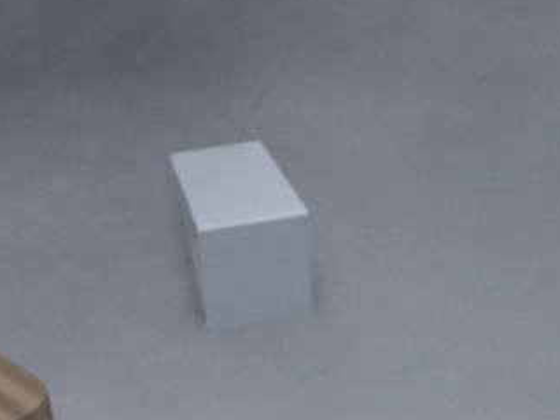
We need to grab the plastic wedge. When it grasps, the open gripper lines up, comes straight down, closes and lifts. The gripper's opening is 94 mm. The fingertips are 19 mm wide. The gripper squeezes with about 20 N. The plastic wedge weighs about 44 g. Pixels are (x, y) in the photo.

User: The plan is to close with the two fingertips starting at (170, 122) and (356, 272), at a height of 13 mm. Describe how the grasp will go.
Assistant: It slips out of the fingers as they lift.
